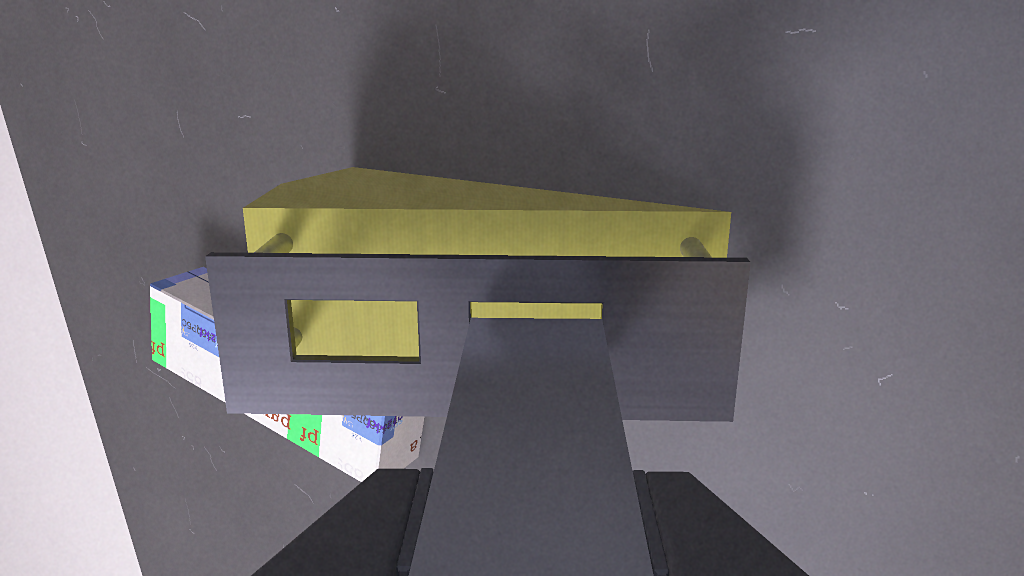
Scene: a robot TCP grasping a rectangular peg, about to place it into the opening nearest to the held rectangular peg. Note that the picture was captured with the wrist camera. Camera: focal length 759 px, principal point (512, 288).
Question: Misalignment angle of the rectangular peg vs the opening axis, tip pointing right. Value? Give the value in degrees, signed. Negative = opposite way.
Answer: 0.3

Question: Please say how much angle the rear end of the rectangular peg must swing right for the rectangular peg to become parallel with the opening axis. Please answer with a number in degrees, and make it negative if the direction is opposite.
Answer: 0.3

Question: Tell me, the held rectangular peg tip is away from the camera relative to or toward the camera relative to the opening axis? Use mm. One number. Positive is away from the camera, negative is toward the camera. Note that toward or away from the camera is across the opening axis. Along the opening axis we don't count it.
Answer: 1.2

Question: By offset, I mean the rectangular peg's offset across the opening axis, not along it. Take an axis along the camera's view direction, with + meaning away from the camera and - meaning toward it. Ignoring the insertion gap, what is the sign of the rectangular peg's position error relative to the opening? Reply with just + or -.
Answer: +

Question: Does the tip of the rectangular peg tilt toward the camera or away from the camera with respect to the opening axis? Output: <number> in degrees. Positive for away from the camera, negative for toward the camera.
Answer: 0.0

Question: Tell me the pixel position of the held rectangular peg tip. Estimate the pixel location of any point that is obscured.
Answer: (536, 345)

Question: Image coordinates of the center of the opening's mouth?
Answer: (535, 334)

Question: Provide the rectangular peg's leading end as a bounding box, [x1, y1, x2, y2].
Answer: [477, 321, 595, 368]

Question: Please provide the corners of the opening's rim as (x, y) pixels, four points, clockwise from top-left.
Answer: (470, 302), (602, 304), (600, 364), (471, 363)

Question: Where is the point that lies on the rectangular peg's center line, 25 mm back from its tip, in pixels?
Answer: (534, 406)

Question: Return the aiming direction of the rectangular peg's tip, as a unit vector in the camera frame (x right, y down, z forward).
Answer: [0.04, -0.33, 0.94]

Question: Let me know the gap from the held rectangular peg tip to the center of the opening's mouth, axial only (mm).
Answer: 2.6

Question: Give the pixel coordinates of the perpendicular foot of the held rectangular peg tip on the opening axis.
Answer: (535, 339)

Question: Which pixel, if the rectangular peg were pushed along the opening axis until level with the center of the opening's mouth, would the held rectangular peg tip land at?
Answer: (536, 339)
